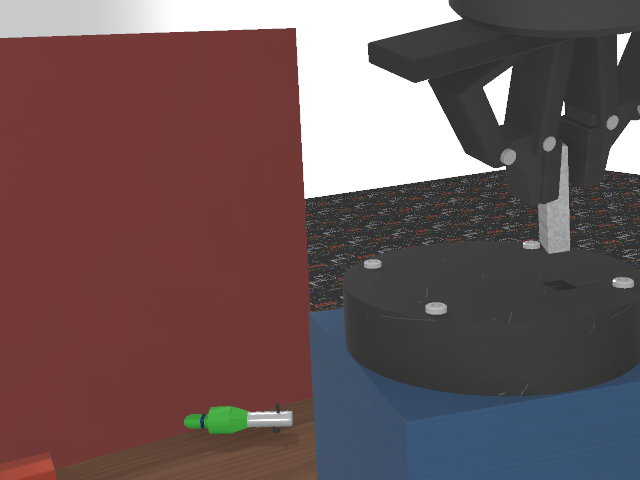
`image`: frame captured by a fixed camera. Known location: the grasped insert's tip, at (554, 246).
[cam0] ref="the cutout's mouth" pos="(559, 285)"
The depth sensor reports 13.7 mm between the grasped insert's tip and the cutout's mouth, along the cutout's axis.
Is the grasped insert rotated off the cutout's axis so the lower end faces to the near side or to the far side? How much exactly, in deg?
11.7° to the far side
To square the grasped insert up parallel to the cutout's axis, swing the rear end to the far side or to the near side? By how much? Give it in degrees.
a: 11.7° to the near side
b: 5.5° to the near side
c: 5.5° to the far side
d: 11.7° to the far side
d
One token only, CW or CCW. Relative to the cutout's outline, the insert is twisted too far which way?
CW
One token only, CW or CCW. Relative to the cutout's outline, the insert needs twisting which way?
CCW
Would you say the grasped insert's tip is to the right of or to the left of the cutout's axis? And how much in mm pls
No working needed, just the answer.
1.9 mm left
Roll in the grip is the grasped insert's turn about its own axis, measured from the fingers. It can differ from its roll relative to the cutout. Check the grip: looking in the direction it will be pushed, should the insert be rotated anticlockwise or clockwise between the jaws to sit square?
It should be rotated anticlockwise between the jaws.
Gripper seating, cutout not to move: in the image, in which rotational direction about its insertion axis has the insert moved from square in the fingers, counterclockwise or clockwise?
Clockwise
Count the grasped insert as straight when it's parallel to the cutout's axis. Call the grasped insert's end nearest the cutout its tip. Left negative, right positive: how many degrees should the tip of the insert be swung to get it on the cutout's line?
-2.4°
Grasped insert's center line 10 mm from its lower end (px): (553, 219)
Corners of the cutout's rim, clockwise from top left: (541, 282), (561, 280), (578, 288), (557, 290)
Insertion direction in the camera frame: [0.05, 0.97, 0.23]
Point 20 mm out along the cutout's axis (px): (560, 227)
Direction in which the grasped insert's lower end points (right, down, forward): [0.14, 0.91, 0.40]
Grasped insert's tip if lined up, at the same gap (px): (560, 246)
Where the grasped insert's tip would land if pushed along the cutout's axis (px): (553, 286)
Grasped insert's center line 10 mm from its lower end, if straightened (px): (555, 217)
